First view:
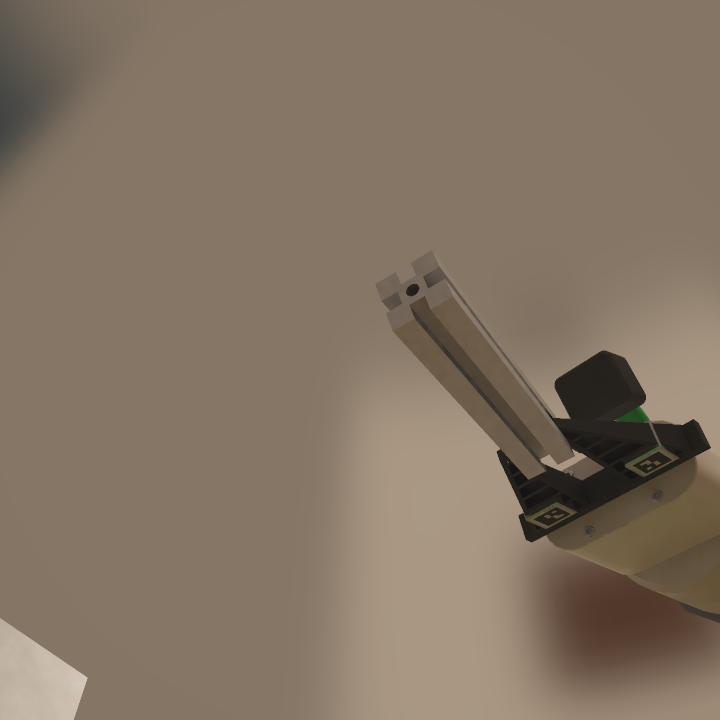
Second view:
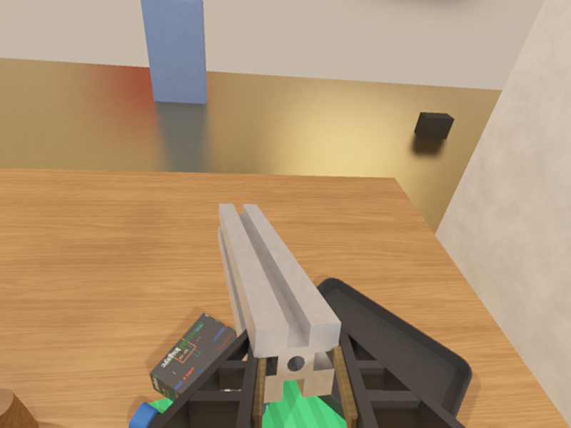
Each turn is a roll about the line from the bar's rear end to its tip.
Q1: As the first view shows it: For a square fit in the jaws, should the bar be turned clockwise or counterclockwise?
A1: Clockwise
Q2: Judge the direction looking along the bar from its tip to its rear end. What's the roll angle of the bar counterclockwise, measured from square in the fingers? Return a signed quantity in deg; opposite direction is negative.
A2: 5
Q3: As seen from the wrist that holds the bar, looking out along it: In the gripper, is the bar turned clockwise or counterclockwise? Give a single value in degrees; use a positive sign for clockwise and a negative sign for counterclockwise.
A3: 5
